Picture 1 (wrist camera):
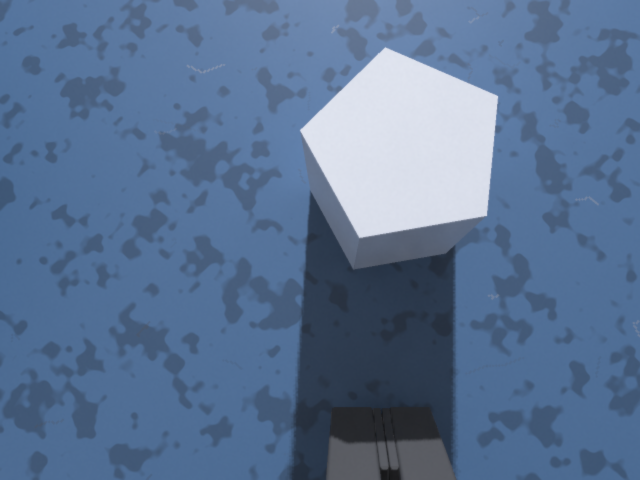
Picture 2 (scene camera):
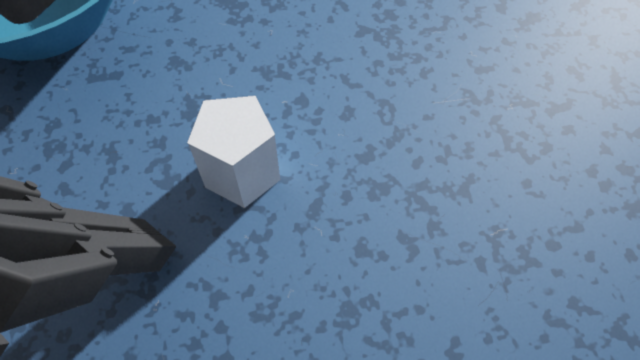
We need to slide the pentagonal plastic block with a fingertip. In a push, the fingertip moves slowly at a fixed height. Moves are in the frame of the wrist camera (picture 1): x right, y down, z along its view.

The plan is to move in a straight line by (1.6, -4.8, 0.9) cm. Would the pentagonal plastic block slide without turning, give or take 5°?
No.

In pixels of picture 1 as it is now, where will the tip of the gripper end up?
(441, 233)

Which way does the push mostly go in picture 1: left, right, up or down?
up

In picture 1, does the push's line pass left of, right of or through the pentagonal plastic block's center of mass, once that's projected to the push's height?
Right of it

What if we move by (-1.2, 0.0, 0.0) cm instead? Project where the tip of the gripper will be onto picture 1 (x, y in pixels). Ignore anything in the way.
(328, 434)
